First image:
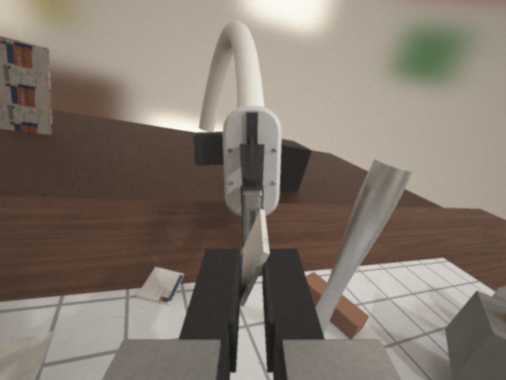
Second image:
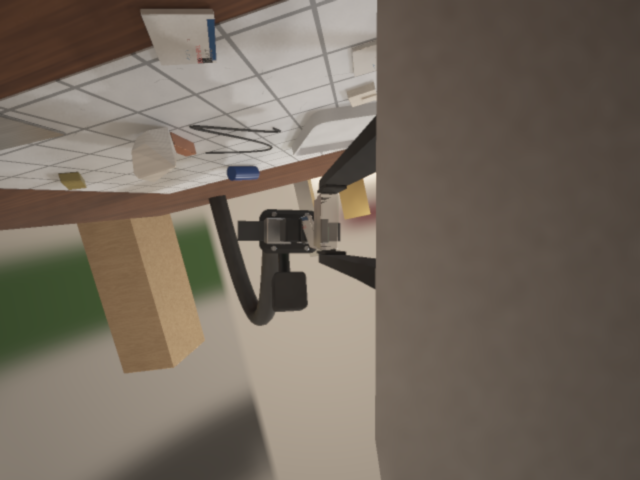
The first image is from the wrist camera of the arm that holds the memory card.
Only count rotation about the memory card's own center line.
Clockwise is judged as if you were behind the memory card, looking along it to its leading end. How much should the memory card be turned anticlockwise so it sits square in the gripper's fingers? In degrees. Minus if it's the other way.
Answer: 21

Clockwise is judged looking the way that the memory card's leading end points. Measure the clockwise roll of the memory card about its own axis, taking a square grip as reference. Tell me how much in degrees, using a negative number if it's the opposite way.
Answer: 21

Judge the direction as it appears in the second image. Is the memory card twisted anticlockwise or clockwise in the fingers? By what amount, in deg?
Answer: Anticlockwise, 21°

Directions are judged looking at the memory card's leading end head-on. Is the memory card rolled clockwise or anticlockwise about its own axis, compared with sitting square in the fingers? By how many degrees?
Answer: Anticlockwise, 21°
